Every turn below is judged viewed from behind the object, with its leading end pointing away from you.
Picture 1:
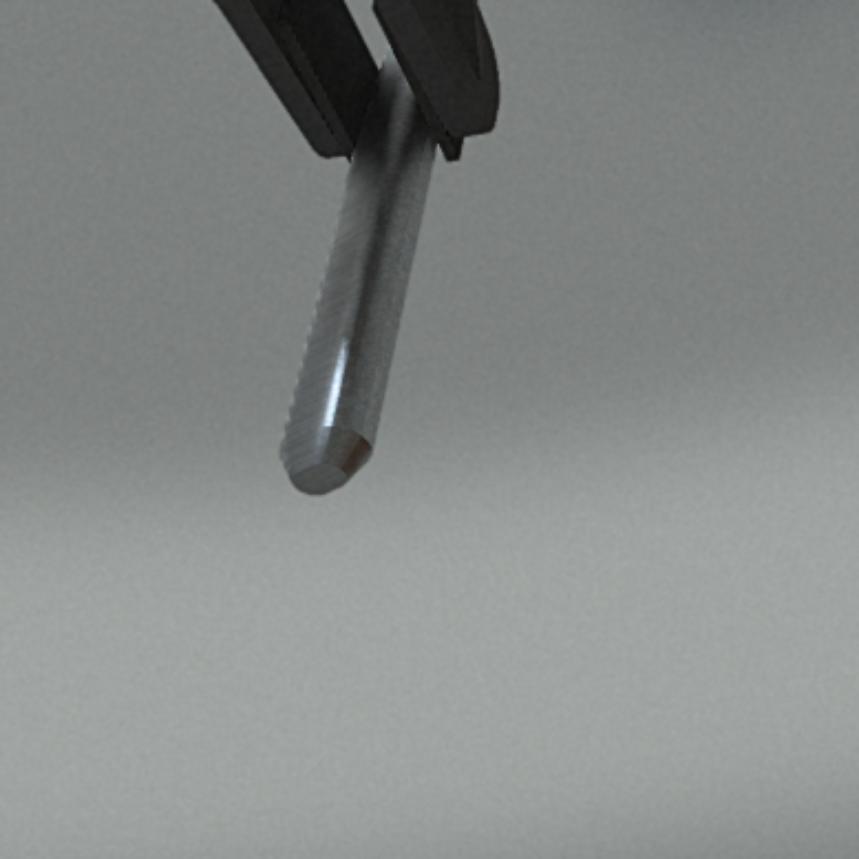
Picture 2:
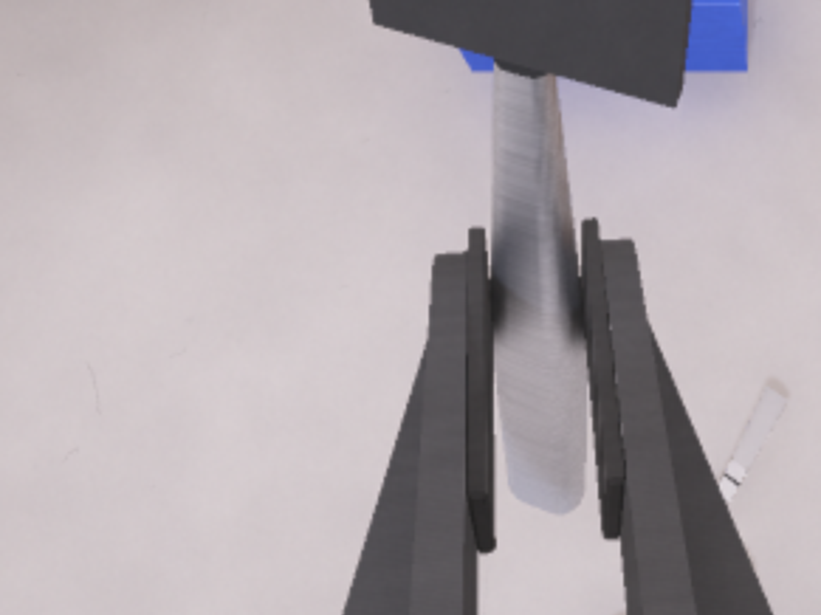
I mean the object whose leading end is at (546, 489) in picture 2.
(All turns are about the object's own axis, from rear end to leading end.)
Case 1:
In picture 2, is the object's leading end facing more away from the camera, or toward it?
away
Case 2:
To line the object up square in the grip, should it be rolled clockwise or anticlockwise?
anticlockwise
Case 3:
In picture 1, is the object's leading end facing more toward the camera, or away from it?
toward
